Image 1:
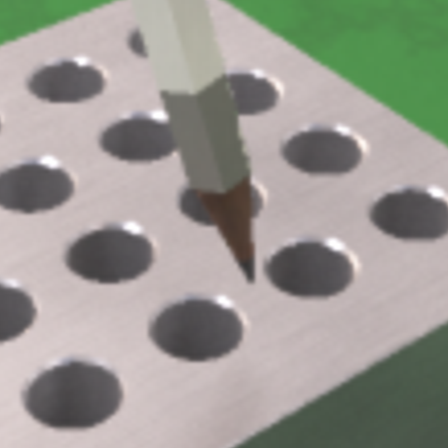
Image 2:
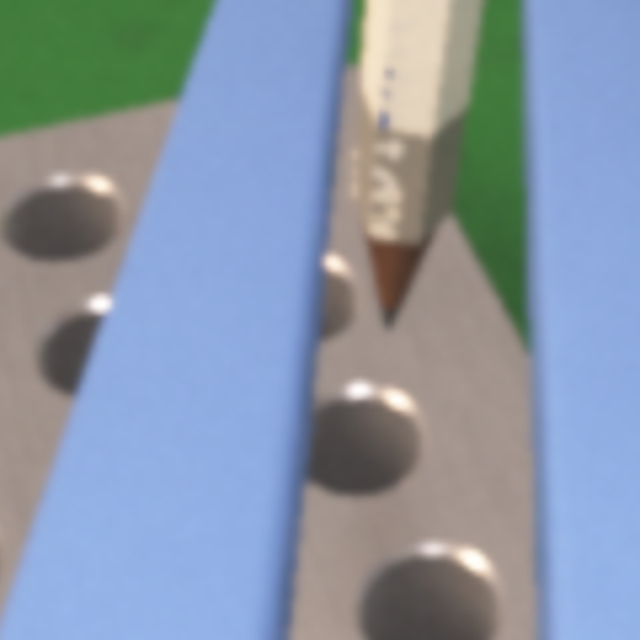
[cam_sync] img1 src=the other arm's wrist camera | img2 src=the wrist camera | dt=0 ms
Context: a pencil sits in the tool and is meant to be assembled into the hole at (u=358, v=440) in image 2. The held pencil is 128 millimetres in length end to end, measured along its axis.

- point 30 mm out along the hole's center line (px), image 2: (362, 217)
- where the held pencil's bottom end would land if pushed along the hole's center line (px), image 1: (250, 328)
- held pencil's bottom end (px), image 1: (251, 280)

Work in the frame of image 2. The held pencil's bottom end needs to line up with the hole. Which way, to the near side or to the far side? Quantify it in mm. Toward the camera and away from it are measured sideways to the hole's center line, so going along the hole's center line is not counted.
near side, 7 mm

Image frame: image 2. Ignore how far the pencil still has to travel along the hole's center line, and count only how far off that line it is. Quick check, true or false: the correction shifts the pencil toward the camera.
True
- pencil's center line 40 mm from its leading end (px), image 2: (415, 86)
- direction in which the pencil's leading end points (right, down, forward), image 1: [0.19, 0.67, 0.72]
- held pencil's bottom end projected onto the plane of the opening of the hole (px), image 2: (386, 388)

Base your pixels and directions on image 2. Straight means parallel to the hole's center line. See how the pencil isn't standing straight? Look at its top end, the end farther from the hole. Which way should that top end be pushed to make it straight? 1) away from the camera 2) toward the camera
1

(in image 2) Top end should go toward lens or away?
away
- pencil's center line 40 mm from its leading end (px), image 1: (187, 61)
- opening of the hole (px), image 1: (198, 326)

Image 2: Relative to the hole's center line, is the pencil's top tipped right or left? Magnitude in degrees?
right, 2.5°

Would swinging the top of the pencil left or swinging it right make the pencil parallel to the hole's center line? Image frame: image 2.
left
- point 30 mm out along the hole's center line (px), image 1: (196, 155)
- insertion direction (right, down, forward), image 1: [-0.02, 0.77, 0.64]
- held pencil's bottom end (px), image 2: (388, 326)
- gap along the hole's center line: 9 mm

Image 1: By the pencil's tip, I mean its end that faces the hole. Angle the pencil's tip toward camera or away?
toward

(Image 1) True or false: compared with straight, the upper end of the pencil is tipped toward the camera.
True
